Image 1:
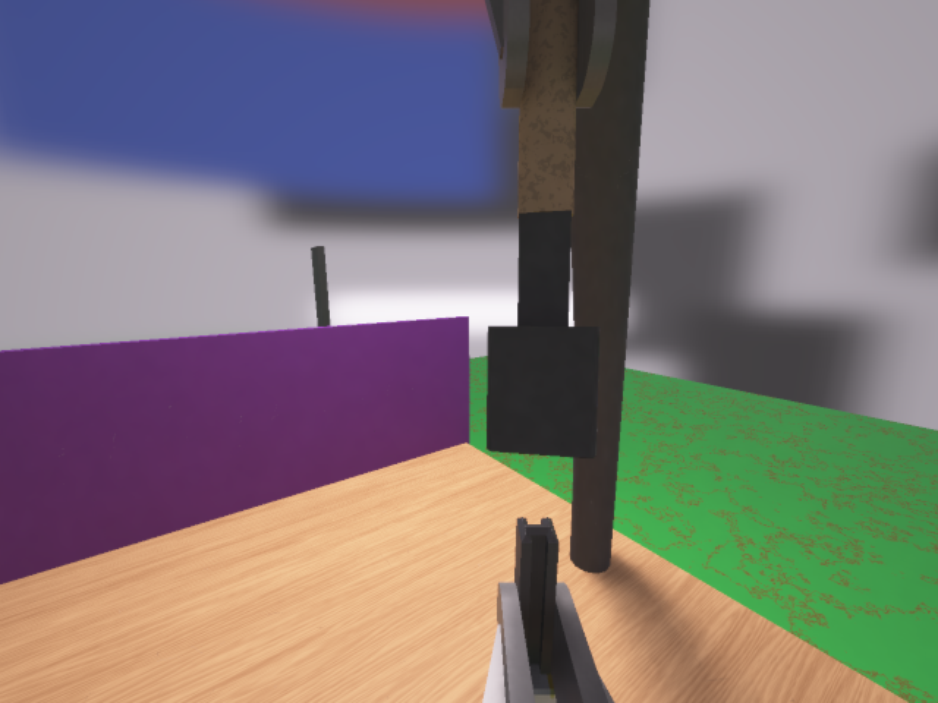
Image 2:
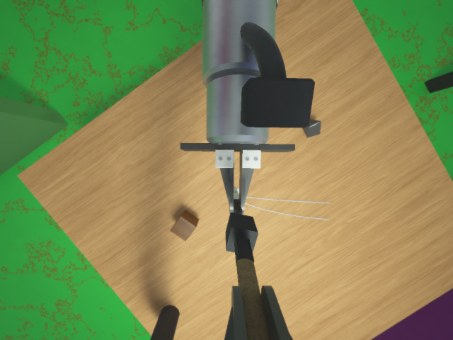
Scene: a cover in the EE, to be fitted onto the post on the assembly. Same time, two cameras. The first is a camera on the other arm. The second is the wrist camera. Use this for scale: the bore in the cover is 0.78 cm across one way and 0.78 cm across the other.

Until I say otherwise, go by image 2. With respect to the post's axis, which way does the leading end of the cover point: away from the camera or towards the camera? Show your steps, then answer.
If it were straight, the cover would be seen about 20° from end-on
It's seen about 30° from end-on
Its back end leans 30 - 20 = 10° away from the camera, so its leading end points towards the camera
Answer: towards
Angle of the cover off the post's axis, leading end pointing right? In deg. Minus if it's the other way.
3
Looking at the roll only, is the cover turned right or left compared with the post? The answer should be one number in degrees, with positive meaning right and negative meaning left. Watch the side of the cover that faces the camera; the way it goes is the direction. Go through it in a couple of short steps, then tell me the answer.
Across its leading end, its midline runs from (227, 222) to (250, 227)
Matched to the post, that would run from (227, 224) to (251, 224)
So it's rolled about 12° right
Answer: 12
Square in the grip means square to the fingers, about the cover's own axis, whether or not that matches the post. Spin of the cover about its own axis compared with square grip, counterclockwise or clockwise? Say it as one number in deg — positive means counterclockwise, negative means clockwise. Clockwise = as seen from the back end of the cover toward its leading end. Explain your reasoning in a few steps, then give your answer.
Across its leading end, its midline runs from (227, 222) to (250, 227)
Square in the fingers, that would run from (227, 224) to (251, 224)
So it's rolled about 12° clockwise
Answer: -12
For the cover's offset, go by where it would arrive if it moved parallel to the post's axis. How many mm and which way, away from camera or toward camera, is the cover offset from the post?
3.7 mm away from the camera.
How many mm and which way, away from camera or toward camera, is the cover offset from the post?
3.7 mm away from the camera.
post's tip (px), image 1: (537, 525)
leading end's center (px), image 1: (540, 440)
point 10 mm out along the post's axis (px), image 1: (539, 480)
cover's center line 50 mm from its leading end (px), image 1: (545, 180)
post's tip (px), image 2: (238, 214)
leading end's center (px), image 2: (239, 224)
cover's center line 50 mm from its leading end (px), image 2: (246, 272)
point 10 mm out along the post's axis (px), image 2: (239, 217)
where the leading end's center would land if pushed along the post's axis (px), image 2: (237, 218)
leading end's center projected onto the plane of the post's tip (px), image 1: (536, 512)
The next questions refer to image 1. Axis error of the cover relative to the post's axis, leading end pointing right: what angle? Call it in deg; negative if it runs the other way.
2
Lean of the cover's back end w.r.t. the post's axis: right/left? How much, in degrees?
left, 2°
